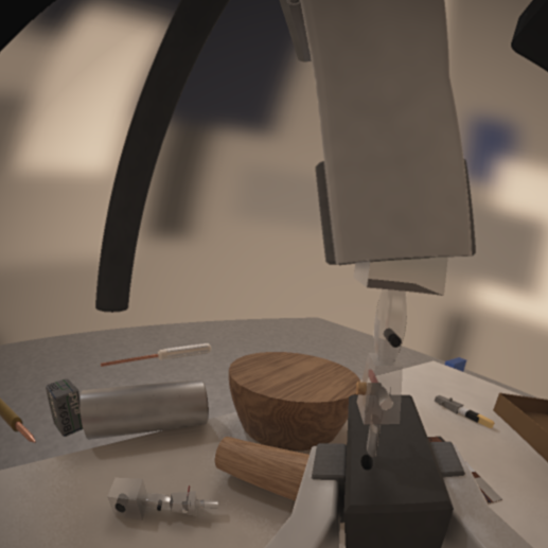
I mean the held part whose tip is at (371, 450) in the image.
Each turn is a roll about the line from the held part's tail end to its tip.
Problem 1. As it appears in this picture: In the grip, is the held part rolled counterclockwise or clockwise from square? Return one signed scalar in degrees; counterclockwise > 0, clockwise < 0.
+8.8

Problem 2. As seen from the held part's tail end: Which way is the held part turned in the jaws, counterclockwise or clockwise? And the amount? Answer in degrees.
Counterclockwise, 8.8°
